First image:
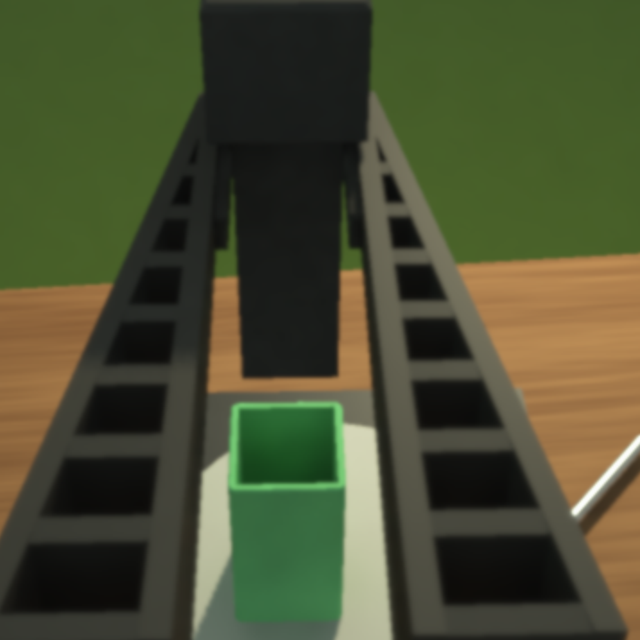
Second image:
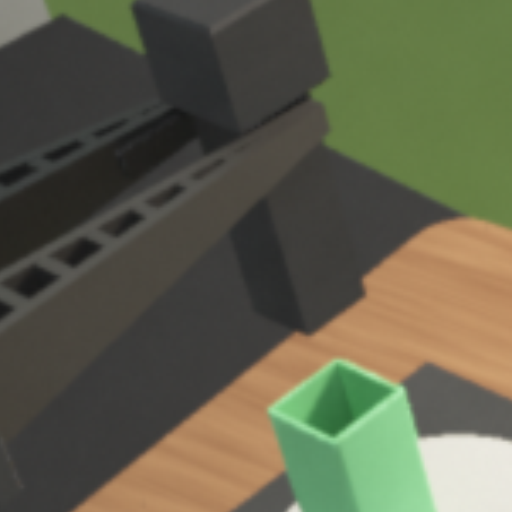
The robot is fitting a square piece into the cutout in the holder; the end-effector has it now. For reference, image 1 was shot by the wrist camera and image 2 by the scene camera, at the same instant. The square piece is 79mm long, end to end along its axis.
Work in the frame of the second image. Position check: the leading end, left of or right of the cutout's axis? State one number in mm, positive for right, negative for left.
+1
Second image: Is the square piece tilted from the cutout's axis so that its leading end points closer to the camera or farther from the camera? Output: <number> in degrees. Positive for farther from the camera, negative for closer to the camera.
0
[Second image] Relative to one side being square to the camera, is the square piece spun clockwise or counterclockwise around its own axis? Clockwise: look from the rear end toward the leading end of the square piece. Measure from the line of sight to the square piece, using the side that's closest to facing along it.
Counterclockwise
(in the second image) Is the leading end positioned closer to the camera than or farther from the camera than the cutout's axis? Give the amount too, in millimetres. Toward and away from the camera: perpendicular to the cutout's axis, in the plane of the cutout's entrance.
0 mm
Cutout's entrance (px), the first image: x=286, y=444
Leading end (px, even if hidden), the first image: x=289, y=348
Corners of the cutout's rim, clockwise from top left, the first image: x=238, y=407, x=334, y=406, x=338, y=483, x=235, y=484
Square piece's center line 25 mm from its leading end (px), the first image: x=288, y=245
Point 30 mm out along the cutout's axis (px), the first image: x=285, y=335
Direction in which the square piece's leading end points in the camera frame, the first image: [-0.01, 0.82, 0.57]
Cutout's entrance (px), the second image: x=335, y=399
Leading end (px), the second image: x=311, y=307
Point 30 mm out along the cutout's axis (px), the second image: x=303, y=293
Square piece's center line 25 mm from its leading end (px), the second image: x=283, y=212
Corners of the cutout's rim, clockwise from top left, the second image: x=273, y=409, x=337, y=361, x=397, y=390, x=333, y=438
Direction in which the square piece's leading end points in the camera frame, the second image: [0.11, 0.73, 0.68]
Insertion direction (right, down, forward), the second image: [0.11, 0.73, 0.68]
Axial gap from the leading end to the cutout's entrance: 26 mm
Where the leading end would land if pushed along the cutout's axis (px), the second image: x=339, y=399
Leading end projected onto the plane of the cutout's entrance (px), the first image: x=290, y=442
